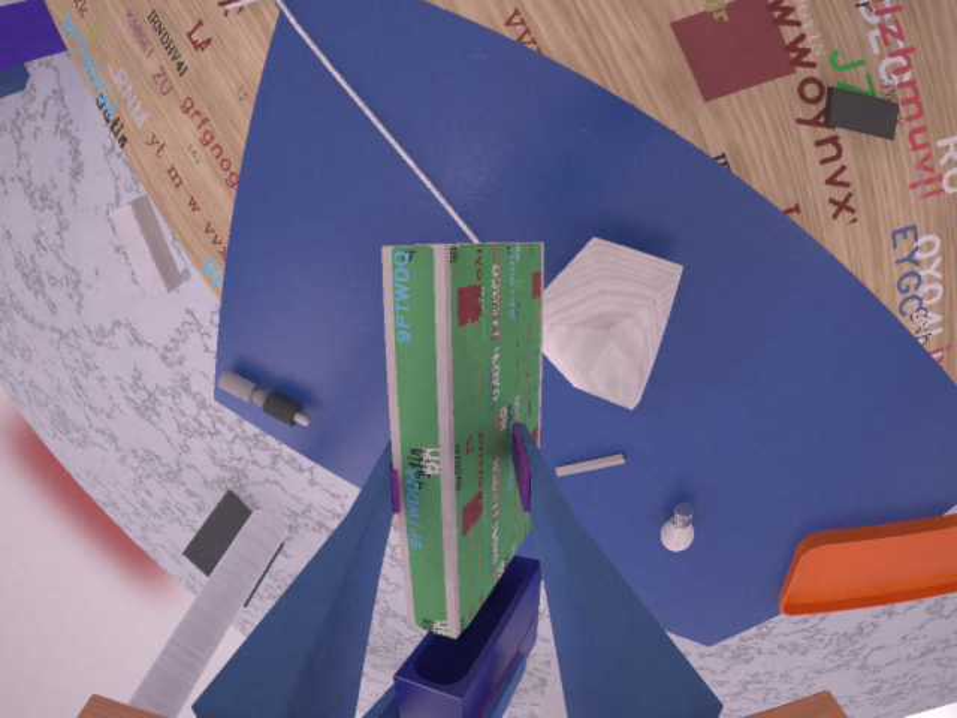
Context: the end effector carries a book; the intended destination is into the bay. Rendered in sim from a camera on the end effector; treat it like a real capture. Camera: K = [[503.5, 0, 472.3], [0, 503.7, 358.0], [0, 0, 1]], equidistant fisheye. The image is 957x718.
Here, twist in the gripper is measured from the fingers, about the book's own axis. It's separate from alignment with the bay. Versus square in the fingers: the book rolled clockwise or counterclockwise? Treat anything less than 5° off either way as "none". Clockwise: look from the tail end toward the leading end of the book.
Clockwise
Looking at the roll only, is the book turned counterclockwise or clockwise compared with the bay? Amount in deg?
0.0°
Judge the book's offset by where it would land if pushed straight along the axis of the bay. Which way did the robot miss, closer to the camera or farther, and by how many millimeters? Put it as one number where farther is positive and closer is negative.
-2.1 mm
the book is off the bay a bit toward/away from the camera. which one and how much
toward, 2.1 mm
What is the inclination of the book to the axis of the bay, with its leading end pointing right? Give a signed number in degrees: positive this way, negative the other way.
-0.4
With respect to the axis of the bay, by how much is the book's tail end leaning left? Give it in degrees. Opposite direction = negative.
-0.4
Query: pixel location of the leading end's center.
(481, 564)
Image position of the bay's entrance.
(478, 612)
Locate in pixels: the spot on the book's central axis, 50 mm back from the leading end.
(480, 429)
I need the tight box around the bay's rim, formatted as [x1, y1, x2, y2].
[413, 556, 528, 684]
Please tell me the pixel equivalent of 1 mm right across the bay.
2.7
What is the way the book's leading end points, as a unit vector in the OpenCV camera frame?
[0.01, 0.97, 0.23]
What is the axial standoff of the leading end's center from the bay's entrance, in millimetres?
24.7 mm
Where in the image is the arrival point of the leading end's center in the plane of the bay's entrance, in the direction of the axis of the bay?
(482, 616)
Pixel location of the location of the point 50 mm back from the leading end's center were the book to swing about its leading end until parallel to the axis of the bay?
(479, 429)
